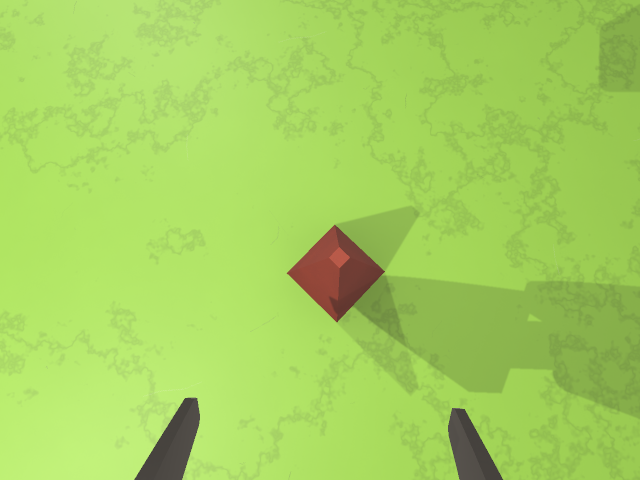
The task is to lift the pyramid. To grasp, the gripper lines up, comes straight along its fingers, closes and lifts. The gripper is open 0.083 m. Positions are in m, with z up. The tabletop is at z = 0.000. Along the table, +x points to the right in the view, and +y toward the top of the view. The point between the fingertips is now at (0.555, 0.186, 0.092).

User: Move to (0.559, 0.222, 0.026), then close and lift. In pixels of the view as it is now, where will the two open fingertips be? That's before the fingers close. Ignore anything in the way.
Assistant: (252, 302) and (413, 307)

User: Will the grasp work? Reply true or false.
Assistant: false
